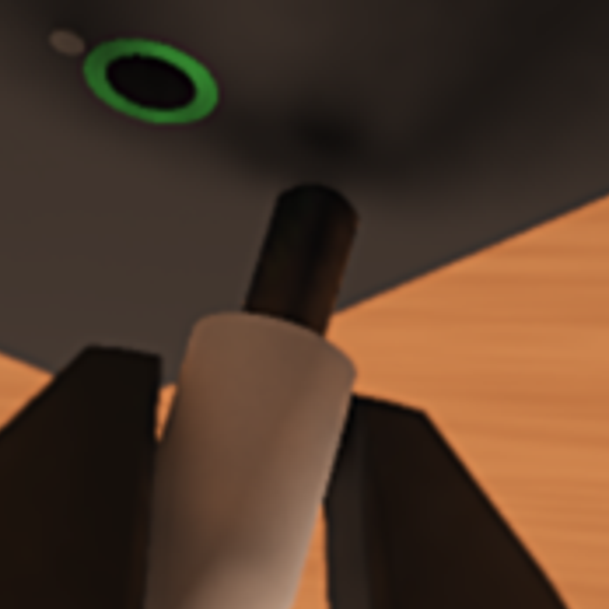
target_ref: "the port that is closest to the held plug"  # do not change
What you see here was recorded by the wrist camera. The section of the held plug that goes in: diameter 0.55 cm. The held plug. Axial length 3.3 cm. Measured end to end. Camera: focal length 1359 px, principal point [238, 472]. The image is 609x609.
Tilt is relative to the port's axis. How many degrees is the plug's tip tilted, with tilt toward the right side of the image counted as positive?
5°
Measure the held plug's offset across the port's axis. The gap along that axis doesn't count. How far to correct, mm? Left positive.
11.8 mm
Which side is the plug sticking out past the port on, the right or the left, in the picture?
right
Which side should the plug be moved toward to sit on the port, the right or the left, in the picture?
left
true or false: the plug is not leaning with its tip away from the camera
true
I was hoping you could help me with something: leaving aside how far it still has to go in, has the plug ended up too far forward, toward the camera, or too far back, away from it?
back
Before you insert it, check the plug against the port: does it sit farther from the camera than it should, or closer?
Farther
